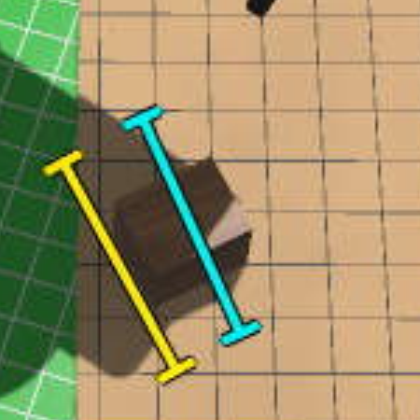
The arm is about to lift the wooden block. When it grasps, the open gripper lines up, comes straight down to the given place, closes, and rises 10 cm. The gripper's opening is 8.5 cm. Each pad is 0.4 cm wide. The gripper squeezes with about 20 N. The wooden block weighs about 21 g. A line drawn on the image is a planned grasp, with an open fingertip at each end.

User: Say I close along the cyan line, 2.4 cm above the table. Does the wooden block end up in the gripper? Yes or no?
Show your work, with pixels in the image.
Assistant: Open fingertips: (142, 118) and (240, 333)
Way in: clear.
The fingers overlap it by 0.7 cm from their tips.
Width at the pads: 2.9 cm
Once gripped, the pads press on it about 5° from head-on.
Weight: about 21 g
Center of mass: (181, 232), 0.2 cm horizontally from the middle of where it's gripped
The pads can hold that.
Answer: Yes
